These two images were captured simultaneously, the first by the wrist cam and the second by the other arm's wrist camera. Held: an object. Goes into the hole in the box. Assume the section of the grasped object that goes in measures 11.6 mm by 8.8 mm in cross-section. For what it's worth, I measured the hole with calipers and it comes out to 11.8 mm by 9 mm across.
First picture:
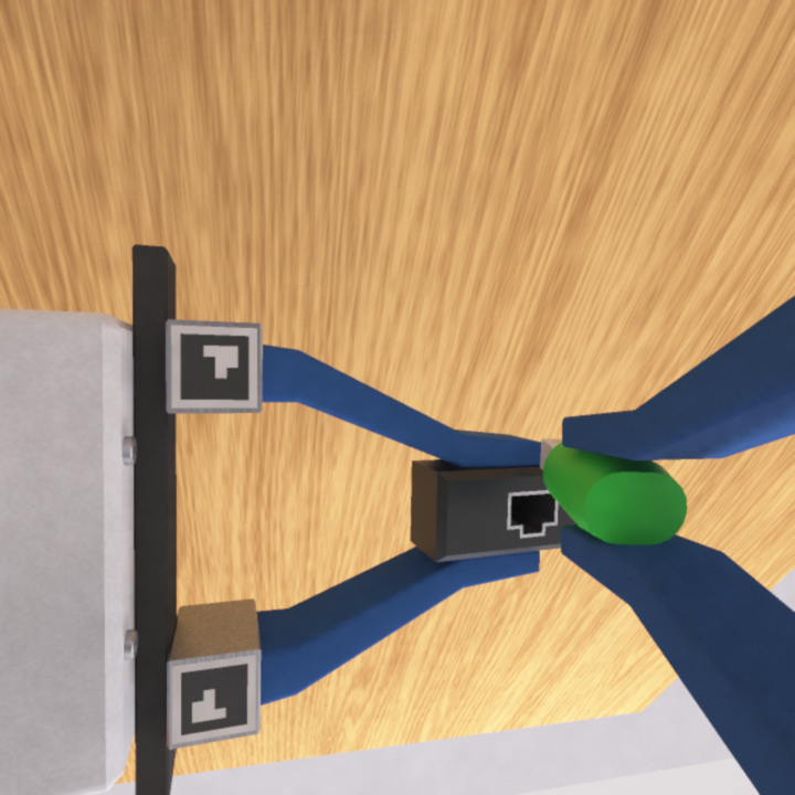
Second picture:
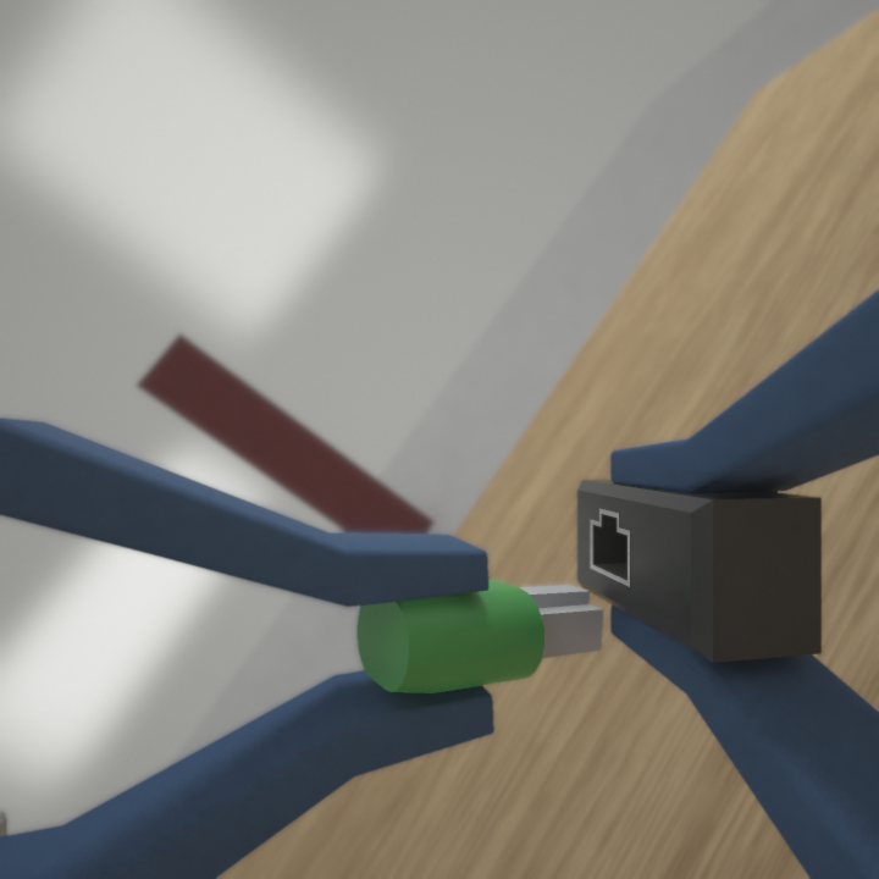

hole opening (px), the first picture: (533, 509)
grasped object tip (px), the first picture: (566, 453)
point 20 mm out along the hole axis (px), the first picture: (592, 534)
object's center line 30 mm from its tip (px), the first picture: (618, 494)
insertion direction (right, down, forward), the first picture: [-0.34, -0.05, 0.94]
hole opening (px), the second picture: (609, 550)
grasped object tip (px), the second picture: (578, 620)
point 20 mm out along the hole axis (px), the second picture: (487, 555)
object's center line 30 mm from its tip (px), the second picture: (425, 634)
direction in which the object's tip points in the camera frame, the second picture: [0.85, 0.09, 0.52]
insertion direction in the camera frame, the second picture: [0.98, 0.00, 0.19]
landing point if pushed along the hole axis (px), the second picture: (590, 619)
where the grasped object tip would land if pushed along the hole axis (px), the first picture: (559, 451)
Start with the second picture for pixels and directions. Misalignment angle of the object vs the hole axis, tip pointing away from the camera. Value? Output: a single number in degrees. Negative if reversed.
21
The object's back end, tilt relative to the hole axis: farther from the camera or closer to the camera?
closer
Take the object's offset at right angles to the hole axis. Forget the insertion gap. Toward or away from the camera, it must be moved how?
Toward the camera
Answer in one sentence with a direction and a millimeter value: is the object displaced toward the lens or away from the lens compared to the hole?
It is displaced 9.8 mm away from the lens.
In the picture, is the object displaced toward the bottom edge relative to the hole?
Yes
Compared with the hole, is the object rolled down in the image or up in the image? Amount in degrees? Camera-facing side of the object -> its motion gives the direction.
up, 1°
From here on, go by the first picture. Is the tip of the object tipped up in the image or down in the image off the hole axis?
up
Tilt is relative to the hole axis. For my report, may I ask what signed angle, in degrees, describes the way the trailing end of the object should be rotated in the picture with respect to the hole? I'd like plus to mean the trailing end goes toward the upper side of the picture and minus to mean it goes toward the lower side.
+11°
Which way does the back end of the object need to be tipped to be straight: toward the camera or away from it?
The back end needs to be tipped away from the camera.
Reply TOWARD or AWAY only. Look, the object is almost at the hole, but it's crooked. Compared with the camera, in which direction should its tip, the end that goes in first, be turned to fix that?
TOWARD
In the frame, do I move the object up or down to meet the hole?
down
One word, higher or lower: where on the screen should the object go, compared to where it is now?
lower
